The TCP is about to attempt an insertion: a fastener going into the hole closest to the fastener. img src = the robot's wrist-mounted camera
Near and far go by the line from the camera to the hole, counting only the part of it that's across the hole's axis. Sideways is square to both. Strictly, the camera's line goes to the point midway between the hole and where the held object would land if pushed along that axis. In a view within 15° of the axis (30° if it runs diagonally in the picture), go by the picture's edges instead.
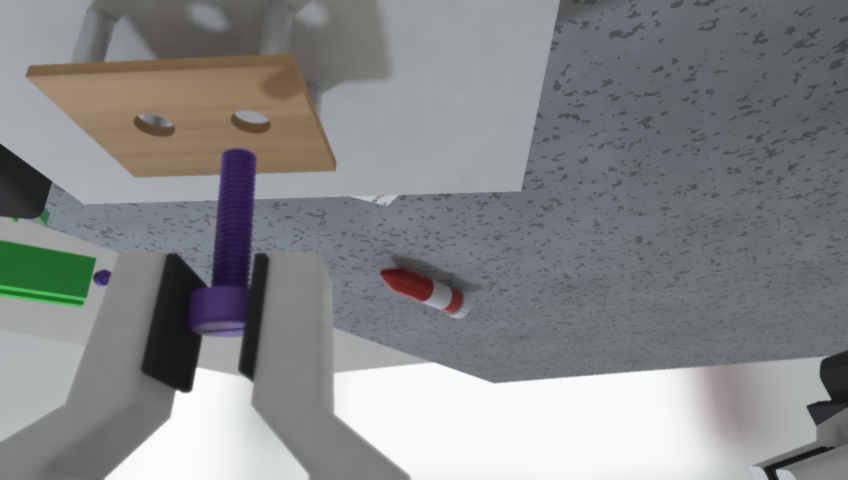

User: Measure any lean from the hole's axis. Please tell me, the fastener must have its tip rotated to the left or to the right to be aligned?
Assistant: To the right.

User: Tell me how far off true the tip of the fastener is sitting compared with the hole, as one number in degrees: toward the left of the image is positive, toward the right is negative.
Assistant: 4°

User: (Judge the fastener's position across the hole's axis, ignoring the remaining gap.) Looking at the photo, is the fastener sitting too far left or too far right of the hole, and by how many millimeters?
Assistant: Too far left, 1 mm

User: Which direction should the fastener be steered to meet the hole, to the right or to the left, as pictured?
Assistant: It should be steered to the right.

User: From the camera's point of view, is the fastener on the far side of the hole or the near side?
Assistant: The near side
